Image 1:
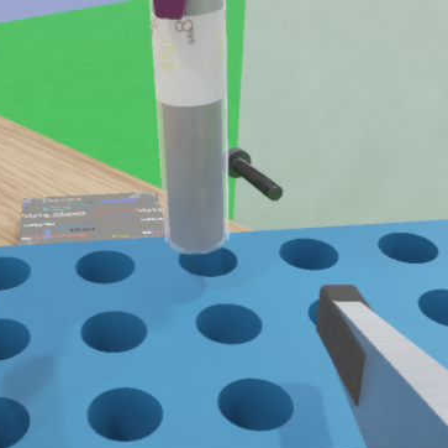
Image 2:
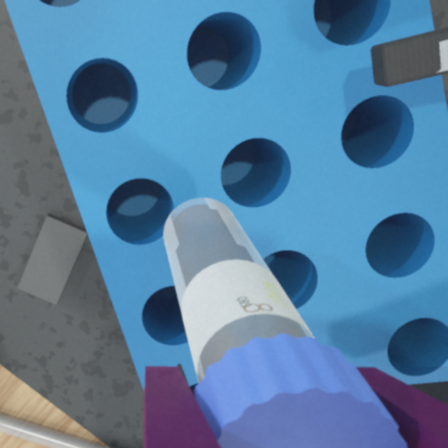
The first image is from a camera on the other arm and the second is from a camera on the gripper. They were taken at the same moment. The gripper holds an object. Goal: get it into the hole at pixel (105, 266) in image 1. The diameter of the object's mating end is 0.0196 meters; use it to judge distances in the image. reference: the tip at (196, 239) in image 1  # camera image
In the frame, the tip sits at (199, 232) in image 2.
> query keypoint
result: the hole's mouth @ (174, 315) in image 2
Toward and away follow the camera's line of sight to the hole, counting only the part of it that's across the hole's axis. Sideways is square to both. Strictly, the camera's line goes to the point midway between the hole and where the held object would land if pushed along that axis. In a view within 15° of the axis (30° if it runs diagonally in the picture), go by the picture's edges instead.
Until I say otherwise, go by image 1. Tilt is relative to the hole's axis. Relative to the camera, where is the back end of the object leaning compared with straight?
Away from the camera
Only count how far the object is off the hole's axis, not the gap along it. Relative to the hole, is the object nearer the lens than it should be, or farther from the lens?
Nearer
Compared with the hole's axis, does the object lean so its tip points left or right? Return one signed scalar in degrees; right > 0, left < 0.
4
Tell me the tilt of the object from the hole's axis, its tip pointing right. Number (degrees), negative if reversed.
4
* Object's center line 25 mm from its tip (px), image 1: (194, 165)
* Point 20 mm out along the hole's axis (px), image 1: (103, 214)
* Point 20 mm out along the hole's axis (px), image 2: (182, 342)
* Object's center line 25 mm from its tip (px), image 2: (214, 266)
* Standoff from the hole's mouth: 17 mm
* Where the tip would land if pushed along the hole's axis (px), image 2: (190, 218)
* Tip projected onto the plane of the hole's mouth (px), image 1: (194, 284)
